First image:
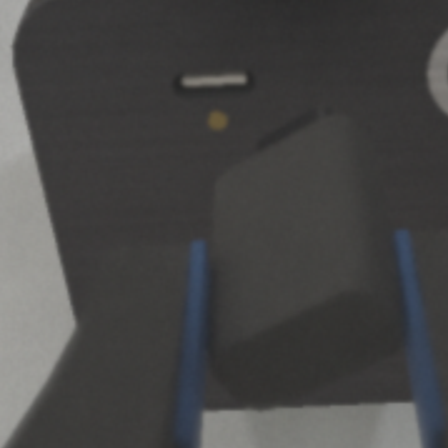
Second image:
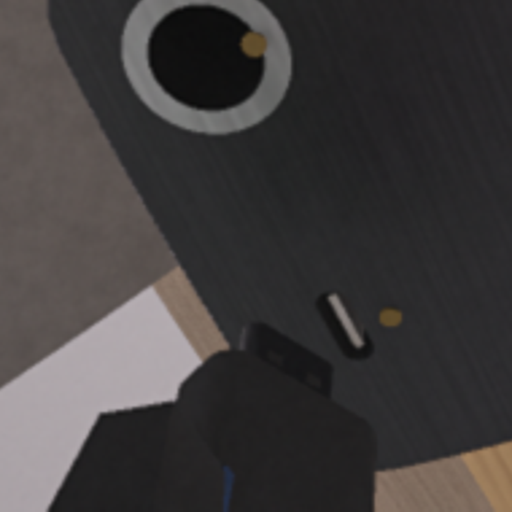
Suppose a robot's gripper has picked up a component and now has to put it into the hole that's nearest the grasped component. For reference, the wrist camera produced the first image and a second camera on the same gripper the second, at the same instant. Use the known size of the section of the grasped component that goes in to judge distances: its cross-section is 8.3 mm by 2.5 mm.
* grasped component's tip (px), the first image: [294, 131]
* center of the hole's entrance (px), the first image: [214, 84]
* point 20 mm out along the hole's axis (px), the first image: [205, 192]
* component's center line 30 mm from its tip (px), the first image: [305, 350]
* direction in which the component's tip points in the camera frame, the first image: [0.00, -0.61, 0.80]
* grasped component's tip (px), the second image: [288, 349]
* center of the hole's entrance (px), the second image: [345, 326]
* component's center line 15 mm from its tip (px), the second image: [267, 490]
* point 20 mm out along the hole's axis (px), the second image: [330, 490]
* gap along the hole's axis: 11.4 mm
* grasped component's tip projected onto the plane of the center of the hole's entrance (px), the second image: [302, 263]
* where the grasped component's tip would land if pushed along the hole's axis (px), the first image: [291, 74]
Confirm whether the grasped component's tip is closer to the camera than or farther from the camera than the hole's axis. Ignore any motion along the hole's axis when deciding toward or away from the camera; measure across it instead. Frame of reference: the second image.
closer
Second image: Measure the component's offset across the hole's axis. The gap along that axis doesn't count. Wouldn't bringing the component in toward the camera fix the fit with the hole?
No
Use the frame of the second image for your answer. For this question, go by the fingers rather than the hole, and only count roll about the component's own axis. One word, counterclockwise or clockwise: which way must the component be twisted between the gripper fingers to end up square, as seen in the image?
clockwise
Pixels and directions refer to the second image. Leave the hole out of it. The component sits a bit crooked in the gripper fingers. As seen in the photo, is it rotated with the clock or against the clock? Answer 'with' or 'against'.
against
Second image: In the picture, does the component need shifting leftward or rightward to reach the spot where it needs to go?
It needs shifting rightward.
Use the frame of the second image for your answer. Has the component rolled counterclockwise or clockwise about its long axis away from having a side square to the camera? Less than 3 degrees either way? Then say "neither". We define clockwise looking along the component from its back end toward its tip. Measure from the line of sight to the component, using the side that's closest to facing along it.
clockwise
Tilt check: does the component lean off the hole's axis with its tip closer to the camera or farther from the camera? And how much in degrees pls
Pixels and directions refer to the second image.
0.0 degrees
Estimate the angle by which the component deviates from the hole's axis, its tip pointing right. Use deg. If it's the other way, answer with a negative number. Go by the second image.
0.0
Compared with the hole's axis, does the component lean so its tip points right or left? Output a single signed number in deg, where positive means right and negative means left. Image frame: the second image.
0.0
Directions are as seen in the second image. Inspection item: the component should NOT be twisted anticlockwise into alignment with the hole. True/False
True
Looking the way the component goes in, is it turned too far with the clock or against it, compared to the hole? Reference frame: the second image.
Against it
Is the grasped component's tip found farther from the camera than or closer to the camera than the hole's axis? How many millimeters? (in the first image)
closer, 1.4 mm
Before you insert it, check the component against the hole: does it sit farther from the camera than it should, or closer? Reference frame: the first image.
Closer
